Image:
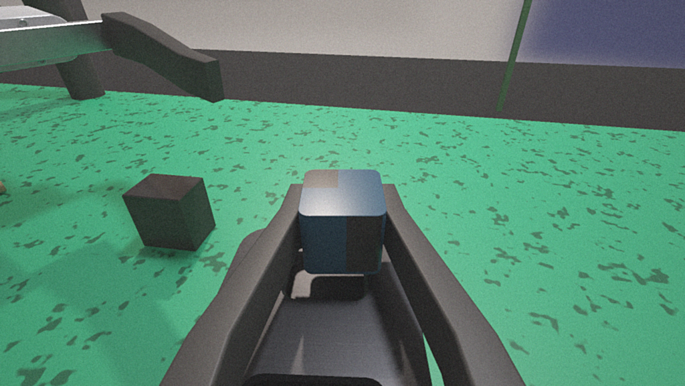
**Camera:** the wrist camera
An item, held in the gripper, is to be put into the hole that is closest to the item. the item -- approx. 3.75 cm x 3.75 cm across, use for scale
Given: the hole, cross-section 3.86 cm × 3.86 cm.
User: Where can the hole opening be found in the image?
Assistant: (327, 266)

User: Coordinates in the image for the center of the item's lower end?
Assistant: (342, 246)

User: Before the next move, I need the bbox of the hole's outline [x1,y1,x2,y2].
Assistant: [282, 240, 364, 298]

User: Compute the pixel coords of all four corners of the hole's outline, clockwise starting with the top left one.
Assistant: (296, 240), (363, 242), (364, 298), (282, 295)

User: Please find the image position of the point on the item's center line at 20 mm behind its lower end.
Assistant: (342, 217)

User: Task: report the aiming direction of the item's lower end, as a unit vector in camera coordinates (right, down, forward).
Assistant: [0.00, 0.82, 0.57]

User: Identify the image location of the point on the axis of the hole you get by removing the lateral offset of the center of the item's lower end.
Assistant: (326, 255)

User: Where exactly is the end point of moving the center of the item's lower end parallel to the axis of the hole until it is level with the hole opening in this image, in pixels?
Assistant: (342, 257)

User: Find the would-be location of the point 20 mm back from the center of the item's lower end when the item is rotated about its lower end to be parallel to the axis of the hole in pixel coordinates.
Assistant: (342, 216)

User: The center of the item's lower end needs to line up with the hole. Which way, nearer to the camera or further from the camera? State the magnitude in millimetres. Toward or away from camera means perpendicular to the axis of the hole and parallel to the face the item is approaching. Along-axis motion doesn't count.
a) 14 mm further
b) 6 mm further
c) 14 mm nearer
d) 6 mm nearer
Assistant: d

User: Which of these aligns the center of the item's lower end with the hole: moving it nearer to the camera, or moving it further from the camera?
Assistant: nearer

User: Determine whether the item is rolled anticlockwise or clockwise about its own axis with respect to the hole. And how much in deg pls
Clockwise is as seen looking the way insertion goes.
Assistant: 2° anticlockwise

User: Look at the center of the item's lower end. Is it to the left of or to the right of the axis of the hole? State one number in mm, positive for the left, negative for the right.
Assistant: -8

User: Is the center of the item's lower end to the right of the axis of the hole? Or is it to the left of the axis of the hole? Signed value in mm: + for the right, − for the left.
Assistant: 8

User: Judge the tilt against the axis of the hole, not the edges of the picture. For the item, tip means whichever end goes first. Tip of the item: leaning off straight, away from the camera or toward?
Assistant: Away
